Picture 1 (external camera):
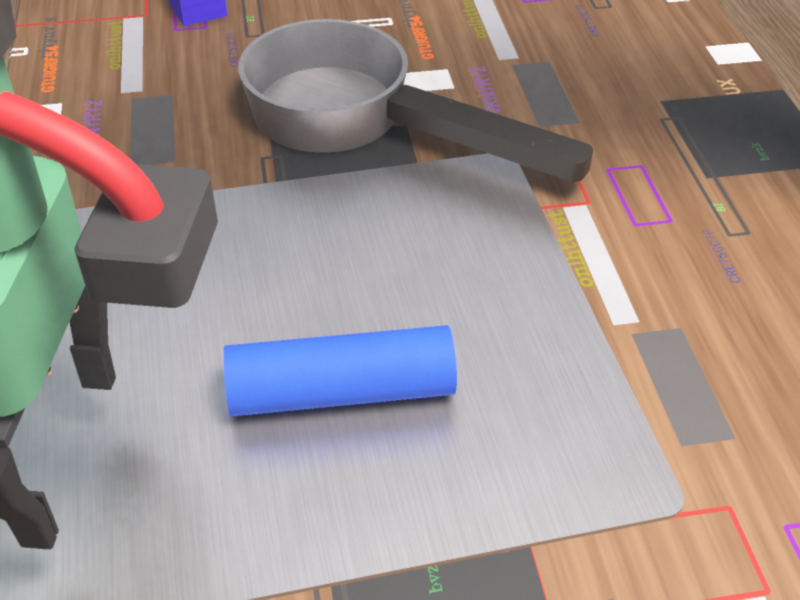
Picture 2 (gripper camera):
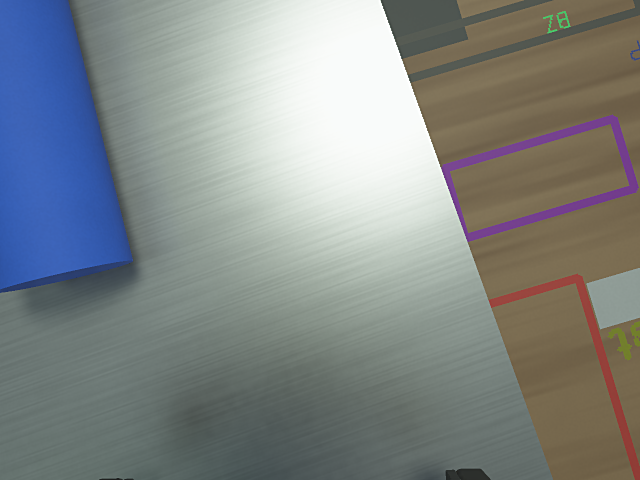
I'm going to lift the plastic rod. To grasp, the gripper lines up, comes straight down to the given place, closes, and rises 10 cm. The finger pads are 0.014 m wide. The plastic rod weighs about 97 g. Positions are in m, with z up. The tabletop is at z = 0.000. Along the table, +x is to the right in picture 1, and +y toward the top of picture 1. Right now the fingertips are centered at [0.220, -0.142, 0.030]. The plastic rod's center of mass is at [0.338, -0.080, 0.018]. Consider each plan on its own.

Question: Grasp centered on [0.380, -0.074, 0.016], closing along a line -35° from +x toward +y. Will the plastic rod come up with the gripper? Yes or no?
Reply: No

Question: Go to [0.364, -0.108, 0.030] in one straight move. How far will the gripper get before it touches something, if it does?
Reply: About 0.052 m

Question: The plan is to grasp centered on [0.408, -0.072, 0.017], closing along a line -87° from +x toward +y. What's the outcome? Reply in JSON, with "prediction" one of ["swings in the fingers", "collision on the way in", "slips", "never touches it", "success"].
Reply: {"prediction": "never touches it"}

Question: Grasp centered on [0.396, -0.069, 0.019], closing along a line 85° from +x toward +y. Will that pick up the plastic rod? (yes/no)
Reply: no
